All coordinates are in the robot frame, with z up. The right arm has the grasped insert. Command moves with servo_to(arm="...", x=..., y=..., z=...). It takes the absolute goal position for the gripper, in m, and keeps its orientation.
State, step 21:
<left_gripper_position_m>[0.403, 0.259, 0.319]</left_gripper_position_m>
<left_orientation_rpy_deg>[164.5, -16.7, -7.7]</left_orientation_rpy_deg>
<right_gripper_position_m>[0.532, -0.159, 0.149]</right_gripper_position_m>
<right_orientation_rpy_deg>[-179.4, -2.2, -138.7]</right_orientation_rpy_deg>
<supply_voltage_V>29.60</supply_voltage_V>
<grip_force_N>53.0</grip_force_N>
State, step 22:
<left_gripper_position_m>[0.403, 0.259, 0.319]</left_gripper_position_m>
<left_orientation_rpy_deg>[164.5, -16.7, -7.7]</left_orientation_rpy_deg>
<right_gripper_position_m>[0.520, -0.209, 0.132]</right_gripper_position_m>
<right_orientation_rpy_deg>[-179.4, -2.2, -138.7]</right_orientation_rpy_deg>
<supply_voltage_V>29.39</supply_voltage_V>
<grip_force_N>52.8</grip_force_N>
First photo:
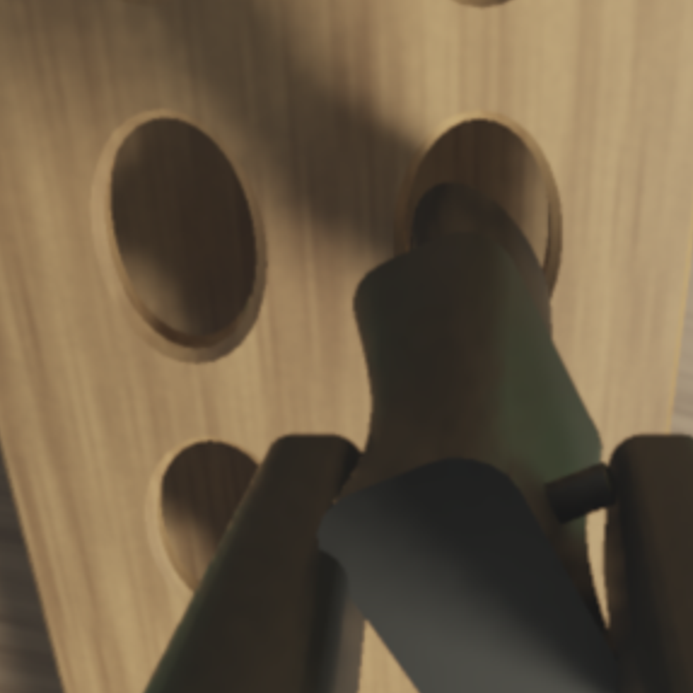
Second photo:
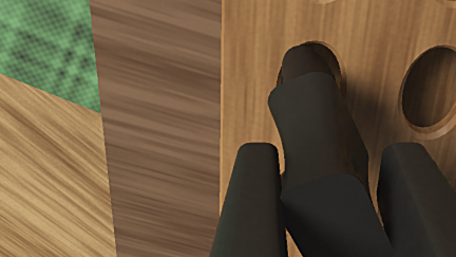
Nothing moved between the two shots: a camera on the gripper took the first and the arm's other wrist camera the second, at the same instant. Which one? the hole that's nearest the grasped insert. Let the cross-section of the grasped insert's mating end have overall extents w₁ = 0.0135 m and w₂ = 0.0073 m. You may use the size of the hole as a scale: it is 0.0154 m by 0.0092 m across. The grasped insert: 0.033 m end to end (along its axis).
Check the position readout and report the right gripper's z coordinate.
0.132
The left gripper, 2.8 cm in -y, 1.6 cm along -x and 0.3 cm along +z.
servo_to(arm="left", x=0.387, y=0.231, z=0.322)
